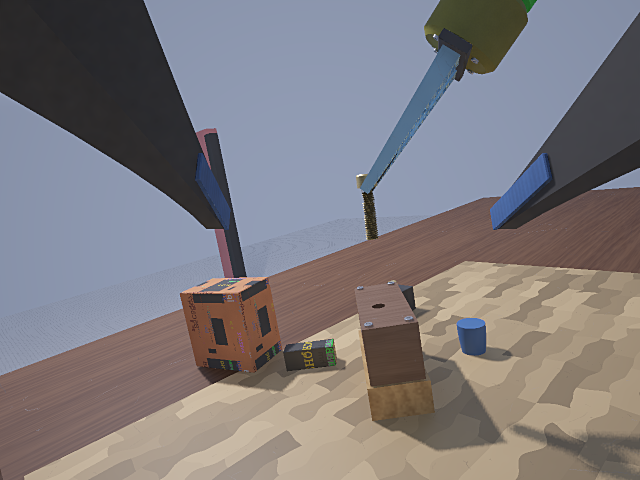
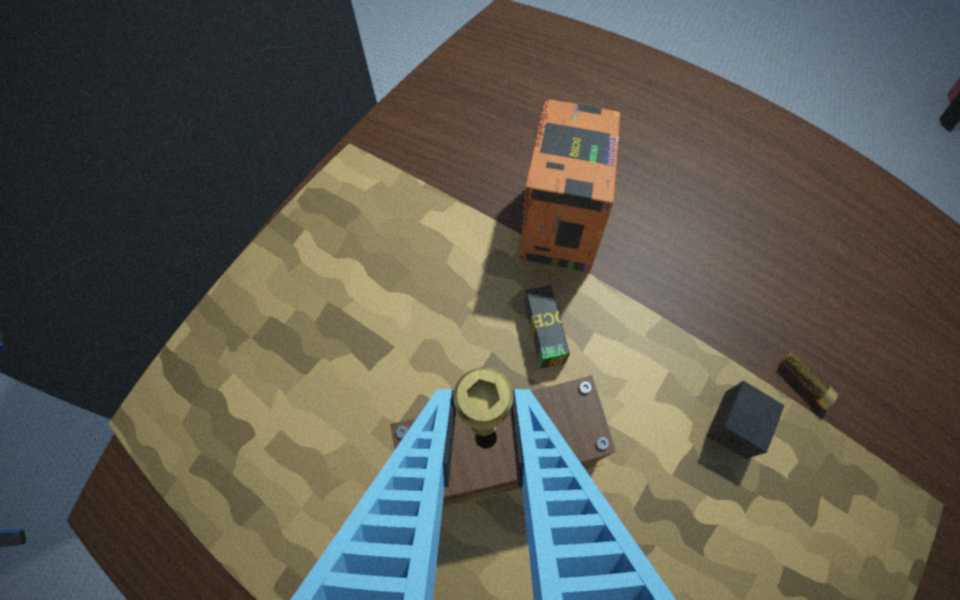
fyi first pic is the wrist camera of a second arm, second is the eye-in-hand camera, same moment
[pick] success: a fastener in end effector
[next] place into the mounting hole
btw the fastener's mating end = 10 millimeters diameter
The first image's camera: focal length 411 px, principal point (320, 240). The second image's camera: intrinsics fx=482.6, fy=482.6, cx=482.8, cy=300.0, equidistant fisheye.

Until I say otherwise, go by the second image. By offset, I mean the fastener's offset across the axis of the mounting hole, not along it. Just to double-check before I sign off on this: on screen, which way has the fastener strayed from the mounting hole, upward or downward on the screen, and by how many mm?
Downward, 3.0 mm

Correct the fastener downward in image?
No

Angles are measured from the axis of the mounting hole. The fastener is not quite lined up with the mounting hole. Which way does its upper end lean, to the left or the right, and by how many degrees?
To the right, 1.7°

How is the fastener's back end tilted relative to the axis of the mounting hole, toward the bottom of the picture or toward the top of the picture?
down

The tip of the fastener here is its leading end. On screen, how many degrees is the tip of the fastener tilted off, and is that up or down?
2.4°, up
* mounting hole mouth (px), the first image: (378, 306)
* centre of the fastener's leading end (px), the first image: (372, 238)
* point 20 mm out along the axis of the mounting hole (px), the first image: (375, 282)
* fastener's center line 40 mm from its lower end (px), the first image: (367, 187)
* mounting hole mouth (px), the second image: (485, 437)
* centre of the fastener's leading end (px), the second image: (483, 422)
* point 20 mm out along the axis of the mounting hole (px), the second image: (484, 430)
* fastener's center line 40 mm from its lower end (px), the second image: (483, 402)
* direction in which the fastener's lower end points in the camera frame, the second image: [0.00, 0.39, 0.92]
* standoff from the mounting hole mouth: 54.4 mm
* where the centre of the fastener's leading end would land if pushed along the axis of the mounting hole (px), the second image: (486, 443)
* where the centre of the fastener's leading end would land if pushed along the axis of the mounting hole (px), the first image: (382, 305)

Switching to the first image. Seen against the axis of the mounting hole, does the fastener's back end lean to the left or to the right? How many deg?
right, 2.7°

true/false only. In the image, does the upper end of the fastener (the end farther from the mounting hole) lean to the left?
false
